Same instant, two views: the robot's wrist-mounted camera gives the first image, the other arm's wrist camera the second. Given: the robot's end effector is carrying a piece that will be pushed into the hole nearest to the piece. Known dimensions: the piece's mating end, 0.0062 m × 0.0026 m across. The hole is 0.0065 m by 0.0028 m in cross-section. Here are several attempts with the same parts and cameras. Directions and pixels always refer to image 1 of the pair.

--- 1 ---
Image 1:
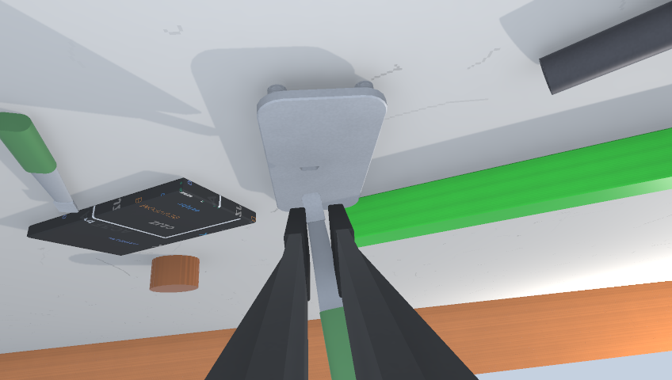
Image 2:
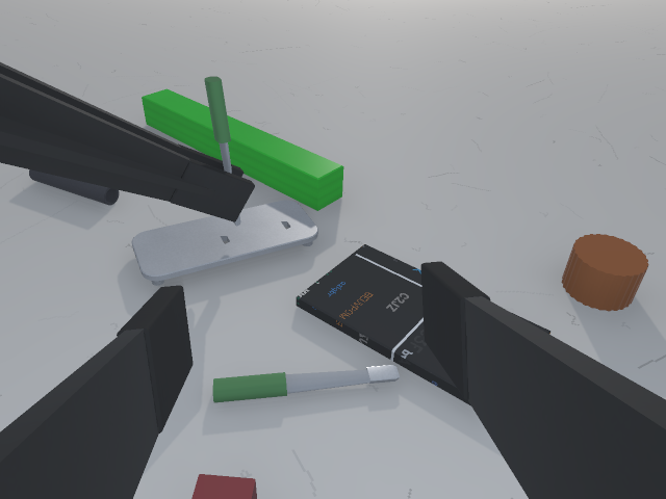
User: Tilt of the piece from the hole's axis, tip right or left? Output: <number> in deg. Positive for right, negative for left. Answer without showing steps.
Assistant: -6

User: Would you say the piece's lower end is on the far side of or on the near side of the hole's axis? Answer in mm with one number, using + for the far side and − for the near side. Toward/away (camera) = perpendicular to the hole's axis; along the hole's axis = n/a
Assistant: 5.6

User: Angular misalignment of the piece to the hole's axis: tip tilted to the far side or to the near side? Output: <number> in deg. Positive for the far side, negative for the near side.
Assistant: 2

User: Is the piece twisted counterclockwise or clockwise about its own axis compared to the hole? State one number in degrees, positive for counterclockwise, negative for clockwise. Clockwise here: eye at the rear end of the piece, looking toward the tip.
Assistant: 3
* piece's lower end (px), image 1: [310, 194]
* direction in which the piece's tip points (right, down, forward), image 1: [-0.20, -0.89, 0.42]

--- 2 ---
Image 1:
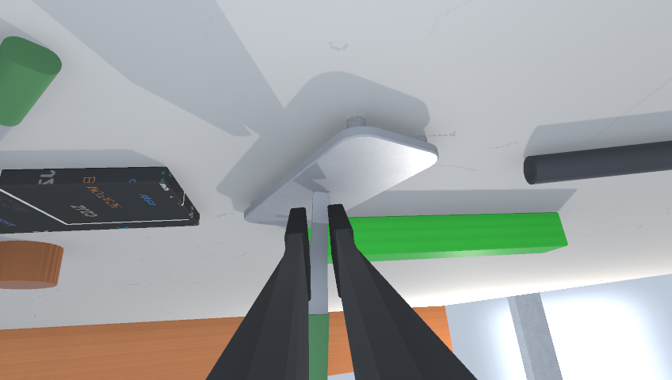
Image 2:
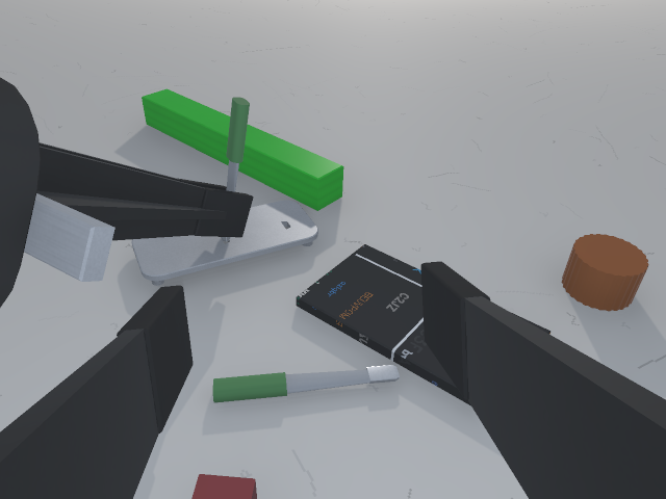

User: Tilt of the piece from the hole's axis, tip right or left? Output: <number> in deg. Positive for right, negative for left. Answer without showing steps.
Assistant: 6

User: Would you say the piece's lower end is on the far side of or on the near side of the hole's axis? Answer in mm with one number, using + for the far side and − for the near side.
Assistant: 0.0

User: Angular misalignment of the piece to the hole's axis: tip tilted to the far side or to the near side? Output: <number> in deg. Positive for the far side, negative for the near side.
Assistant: -9

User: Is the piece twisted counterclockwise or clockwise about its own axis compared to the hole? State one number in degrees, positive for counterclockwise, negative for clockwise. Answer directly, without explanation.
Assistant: 5
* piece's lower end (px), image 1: [320, 192]
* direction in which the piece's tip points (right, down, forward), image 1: [0.03, -0.98, 0.22]
